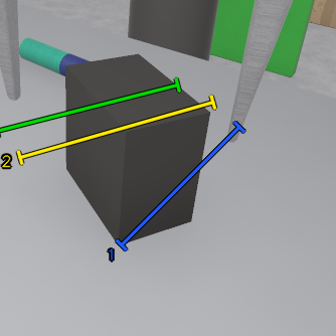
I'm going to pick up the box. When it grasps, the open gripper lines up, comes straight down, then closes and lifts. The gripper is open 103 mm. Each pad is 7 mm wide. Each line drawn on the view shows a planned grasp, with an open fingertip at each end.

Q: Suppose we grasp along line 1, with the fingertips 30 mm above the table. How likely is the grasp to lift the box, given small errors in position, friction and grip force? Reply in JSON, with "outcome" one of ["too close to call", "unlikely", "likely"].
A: {"outcome": "unlikely"}
